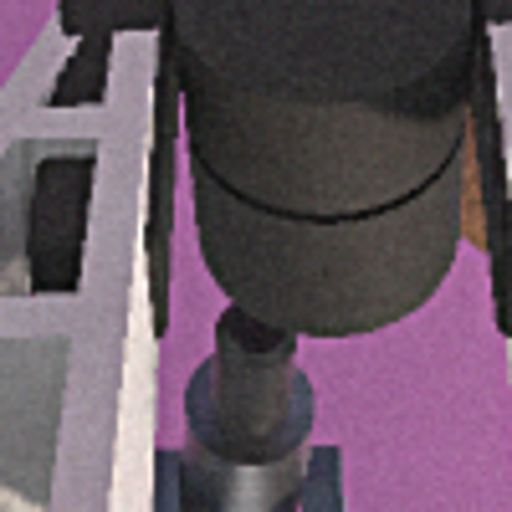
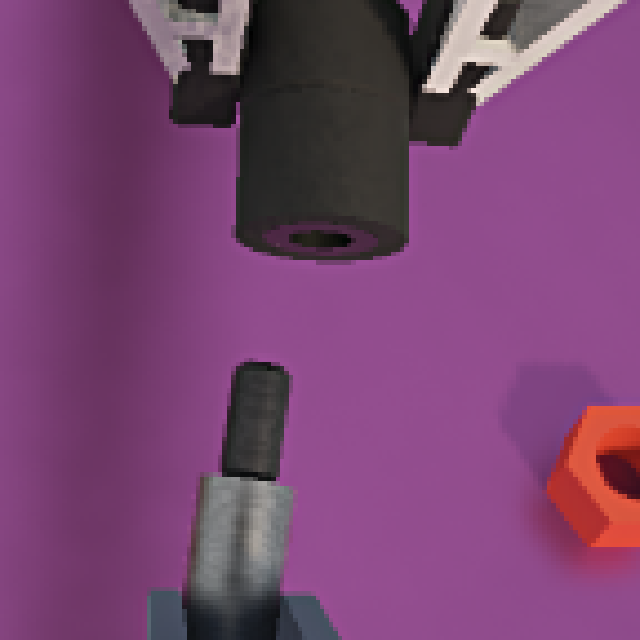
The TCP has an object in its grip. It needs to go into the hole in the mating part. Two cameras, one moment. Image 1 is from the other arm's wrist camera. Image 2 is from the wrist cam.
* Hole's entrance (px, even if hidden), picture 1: (327, 220)
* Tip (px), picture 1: (257, 326)
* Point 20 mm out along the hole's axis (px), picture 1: (332, 383)
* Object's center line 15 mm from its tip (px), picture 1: (247, 429)
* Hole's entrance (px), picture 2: (320, 239)
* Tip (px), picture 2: (263, 365)
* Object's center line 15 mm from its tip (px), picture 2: (241, 526)
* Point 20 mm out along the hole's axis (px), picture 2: (312, 449)
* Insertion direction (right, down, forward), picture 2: [0.05, -1.00, 0.03]
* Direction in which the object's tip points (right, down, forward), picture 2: [0.14, -0.99, -0.01]
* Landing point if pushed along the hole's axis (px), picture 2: (269, 235)
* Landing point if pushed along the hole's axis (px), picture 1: (249, 221)
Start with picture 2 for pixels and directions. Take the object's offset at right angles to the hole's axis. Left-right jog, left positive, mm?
-5 mm
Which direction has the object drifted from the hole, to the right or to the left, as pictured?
It has drifted to the left.
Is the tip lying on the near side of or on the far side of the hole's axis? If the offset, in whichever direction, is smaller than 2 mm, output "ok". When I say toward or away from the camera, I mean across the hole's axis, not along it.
ok
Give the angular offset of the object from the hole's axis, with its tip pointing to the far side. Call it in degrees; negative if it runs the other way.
-1
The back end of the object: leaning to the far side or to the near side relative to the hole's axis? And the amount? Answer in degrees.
1° to the far side
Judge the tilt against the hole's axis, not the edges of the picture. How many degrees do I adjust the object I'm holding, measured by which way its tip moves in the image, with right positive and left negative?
-5°
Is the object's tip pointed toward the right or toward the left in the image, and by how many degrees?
Toward the right, 5°
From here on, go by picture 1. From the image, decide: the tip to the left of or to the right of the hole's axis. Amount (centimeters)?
0.5 cm left
